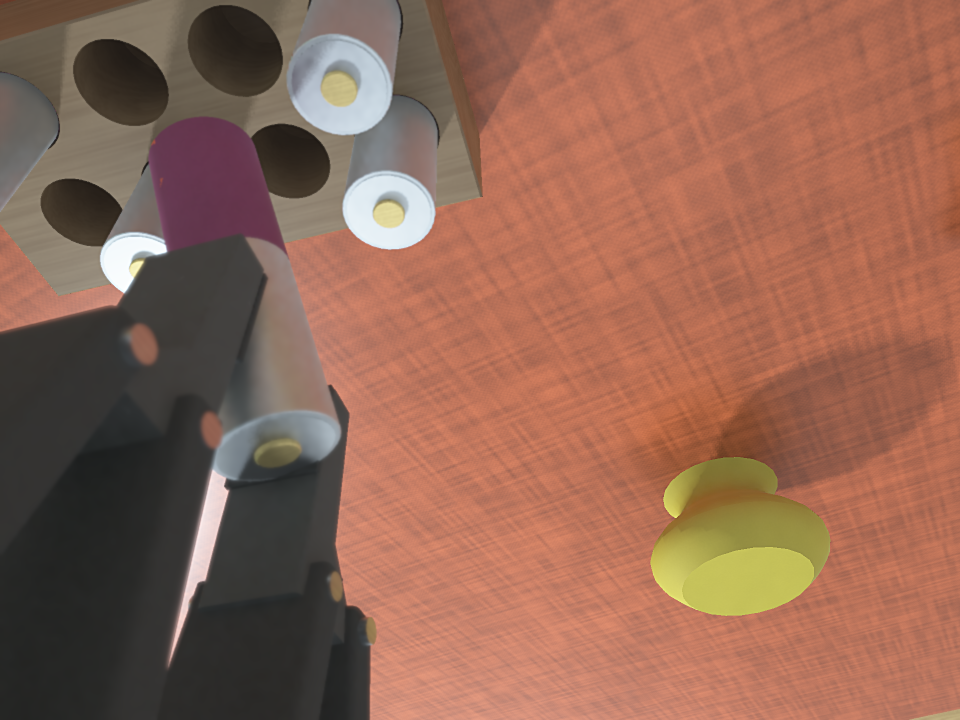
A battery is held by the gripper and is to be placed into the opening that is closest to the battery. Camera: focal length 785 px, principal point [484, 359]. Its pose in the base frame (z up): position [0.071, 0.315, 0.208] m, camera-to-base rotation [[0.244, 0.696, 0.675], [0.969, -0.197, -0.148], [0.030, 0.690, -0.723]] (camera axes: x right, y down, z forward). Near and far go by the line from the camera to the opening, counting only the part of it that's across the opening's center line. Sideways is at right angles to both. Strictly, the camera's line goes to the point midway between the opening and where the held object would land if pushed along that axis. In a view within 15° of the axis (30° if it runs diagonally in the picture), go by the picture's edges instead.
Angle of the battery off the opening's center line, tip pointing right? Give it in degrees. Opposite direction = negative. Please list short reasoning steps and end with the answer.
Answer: Tip at [203, 157]
50 mm back along its center line: [252, 350]
If it were straight, that would be at [131, 316]
The difference has a component of 126.0 px right
At about 6.38 px/mm, that's 126.0 / 6.38 = 19.7 mm
Its rear end leans asin(19.7 / 50) = 23° that way, so its tip points left
=> -23

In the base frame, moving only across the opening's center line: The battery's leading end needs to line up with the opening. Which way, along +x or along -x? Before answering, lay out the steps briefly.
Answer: Move right ≈ -3.1 mm, along [0.75, 0.66, 0.00]
Move farther from the camera ≈ -3.1 mm, along [0.66, -0.75, 0.00]
x: -3.1 × 0.75 + -3.1 × 0.66 = -4.4 mm
=> -x

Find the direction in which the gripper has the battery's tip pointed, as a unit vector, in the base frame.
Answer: [-0.30, -0.25, -0.92]

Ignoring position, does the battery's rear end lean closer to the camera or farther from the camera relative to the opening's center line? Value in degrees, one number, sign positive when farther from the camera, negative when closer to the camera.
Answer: 1

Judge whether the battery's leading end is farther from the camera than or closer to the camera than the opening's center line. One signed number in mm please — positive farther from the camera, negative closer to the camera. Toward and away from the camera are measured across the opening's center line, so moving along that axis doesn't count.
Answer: 3.1

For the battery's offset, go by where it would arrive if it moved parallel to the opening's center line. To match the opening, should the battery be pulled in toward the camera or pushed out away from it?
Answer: Pulled in

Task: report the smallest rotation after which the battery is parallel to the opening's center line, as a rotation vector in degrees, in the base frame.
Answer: [15, -18, 0]

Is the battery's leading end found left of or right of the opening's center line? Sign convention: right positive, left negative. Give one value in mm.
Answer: 3.1

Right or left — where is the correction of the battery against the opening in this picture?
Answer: Left

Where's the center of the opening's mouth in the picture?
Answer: [235, 52]

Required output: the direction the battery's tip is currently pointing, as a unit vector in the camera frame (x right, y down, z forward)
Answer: [-0.35, -0.80, 0.50]

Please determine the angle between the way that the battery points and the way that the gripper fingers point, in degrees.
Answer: 24°

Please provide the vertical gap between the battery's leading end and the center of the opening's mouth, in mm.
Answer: 42.2 mm

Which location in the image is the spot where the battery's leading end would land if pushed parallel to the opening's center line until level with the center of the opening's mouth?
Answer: [243, 70]
